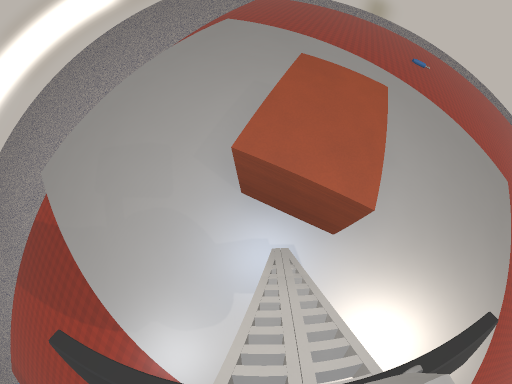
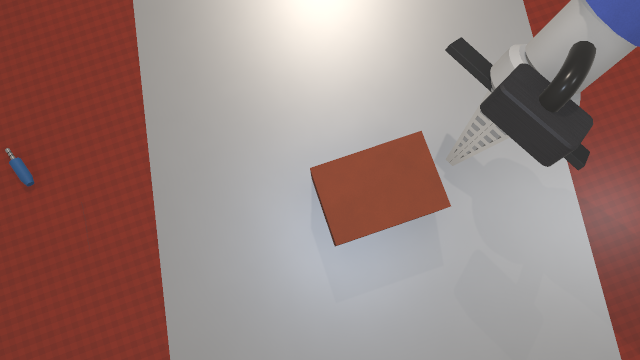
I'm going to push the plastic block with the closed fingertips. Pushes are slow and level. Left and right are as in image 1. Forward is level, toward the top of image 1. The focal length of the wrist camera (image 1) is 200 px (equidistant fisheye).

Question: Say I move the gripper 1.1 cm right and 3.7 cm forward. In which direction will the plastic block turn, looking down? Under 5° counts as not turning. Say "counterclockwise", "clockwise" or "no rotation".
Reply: no rotation
